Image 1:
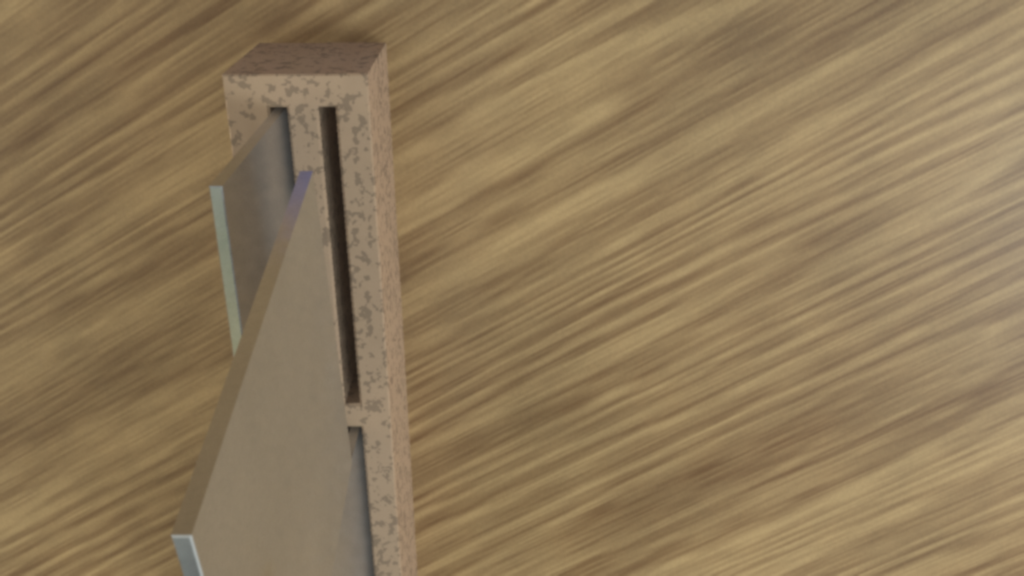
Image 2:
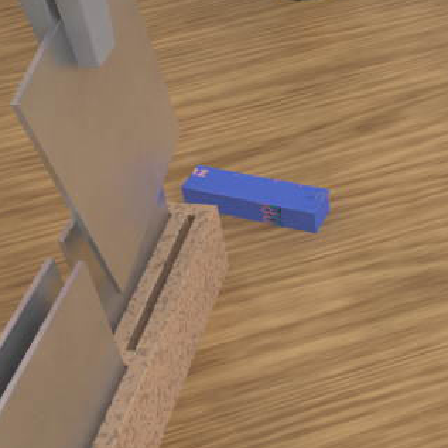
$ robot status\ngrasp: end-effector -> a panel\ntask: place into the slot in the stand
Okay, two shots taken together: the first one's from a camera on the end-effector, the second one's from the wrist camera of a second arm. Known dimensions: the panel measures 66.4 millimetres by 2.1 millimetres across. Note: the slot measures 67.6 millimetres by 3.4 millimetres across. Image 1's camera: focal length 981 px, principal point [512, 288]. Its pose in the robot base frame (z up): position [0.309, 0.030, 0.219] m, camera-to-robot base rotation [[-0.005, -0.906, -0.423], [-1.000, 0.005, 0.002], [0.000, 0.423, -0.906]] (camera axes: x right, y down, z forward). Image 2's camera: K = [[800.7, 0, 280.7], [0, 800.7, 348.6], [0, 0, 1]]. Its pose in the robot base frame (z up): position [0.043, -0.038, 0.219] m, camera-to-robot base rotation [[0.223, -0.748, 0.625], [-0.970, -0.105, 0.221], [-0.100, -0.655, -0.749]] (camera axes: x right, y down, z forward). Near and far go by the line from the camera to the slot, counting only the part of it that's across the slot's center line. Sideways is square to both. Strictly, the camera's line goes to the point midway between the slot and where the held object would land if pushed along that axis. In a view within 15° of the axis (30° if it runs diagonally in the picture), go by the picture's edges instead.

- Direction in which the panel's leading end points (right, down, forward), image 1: [0.00, -0.59, 0.81]
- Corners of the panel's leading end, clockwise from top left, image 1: [300, 174], [313, 174], [351, 458], [341, 458]
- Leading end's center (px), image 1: [329, 331]
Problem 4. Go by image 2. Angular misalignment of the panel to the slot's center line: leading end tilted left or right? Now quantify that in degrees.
5° right
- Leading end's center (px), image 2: [151, 208]
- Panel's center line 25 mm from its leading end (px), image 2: [127, 152]
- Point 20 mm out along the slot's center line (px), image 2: [149, 232]
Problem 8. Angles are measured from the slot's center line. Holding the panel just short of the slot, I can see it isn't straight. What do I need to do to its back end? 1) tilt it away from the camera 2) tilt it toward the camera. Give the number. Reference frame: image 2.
1
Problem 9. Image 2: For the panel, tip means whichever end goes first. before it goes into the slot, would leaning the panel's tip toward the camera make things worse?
no
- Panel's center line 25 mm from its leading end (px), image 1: [305, 428]
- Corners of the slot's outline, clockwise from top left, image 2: [186, 213], [195, 214], [134, 349], [124, 348]
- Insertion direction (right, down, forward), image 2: [0.10, 0.66, 0.75]
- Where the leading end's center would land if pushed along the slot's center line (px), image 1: [353, 264]
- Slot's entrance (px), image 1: [340, 266]
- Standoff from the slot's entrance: 30.2 mm
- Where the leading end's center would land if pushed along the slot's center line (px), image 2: [170, 276]
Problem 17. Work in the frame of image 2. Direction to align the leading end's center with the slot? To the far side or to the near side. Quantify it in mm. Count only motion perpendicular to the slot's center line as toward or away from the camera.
1.1 mm to the far side
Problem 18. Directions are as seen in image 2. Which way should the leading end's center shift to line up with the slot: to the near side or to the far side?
Far side
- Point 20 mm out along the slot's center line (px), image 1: [323, 308]
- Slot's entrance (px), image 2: [162, 276]
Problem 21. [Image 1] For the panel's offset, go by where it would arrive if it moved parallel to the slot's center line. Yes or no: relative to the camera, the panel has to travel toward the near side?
No
